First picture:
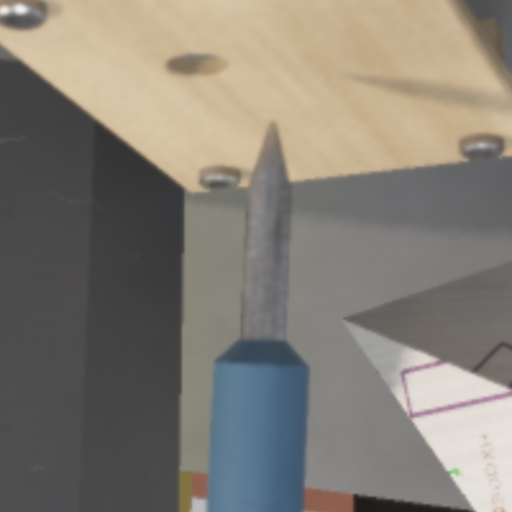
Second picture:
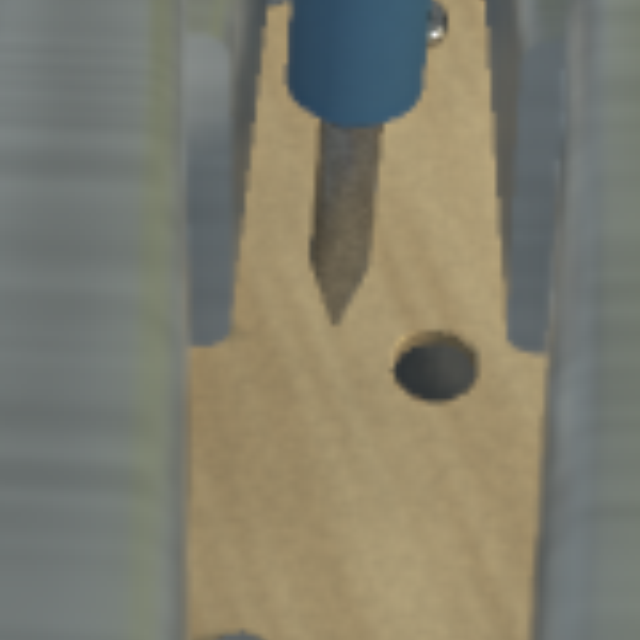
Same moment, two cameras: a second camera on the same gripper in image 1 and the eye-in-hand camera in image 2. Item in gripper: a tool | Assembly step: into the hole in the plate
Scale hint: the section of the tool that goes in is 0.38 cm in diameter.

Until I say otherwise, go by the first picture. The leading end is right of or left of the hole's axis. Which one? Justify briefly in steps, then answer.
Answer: Leading end at [272, 122], hole at [198, 67]
Gap along the axis ≈ 5.0 mm
Pushed straight in, it lands at [272, 67]
Its miss has a component of 74.2 px right
Scale that way ≈ 11.57 px/mm
Offset = 74.2 / 11.57 = 6.4 mm
Final answer: Right

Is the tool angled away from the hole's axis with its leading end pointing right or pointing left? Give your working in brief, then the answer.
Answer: Leading end at [272, 122]
30 mm back along its center line: [256, 486]
If it were straight, that would be at [274, 482]
The difference has a component of 16.8 px left
At about 12.51 px/mm, that's 16.8 / 12.51 = 1.3 mm
Its rear end leans asin(1.3 / 30) = 2° that way, so its leading end points right
Final answer: Right

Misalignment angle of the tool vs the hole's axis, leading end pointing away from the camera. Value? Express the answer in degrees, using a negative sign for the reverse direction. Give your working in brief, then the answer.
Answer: If it were straight, the tool would be seen about 69° from end-on
It's seen about 83° from end-on
Its rear end leans 83 - 69 = 14° away from the camera, so its leading end points towards the camera
Final answer: -14
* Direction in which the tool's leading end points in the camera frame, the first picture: [0.05, -0.98, 0.19]
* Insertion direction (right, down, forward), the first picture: [0.01, -0.91, 0.41]
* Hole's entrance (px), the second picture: [434, 364]
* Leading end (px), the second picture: [334, 322]
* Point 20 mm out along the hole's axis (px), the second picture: [446, 194]
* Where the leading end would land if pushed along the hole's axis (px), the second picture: [334, 361]

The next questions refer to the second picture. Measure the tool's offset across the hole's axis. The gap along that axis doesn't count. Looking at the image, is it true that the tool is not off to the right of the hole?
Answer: Yes

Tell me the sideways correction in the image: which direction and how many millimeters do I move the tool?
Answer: Right, 6.4 mm
